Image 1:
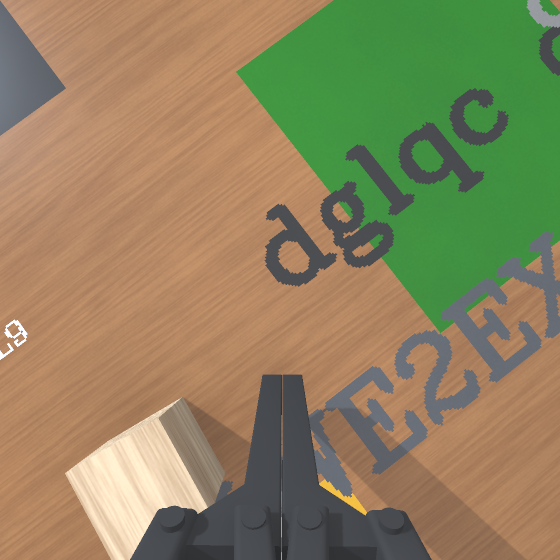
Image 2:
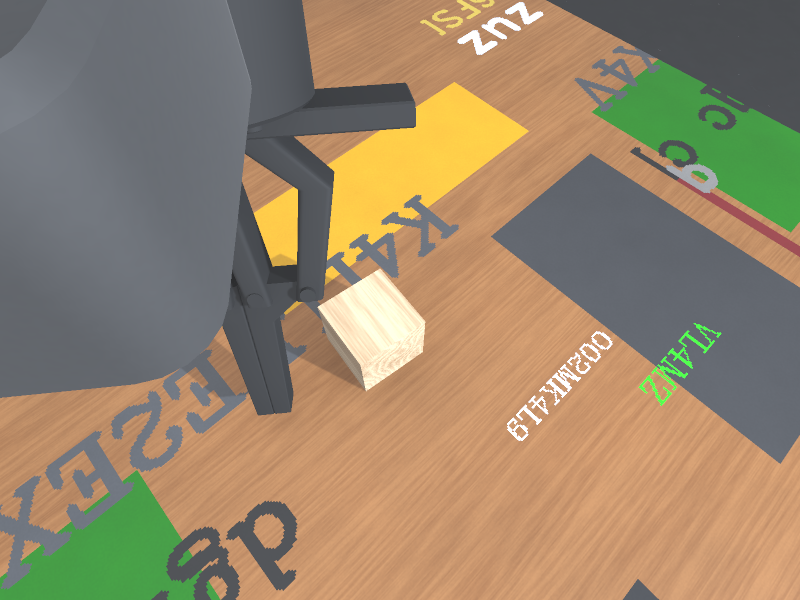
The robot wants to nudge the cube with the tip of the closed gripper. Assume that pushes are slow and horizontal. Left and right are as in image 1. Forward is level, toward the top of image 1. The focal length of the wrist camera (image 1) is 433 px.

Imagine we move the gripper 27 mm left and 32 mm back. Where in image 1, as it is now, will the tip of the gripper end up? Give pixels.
[189, 496]

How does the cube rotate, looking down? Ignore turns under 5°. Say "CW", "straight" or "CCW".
CW
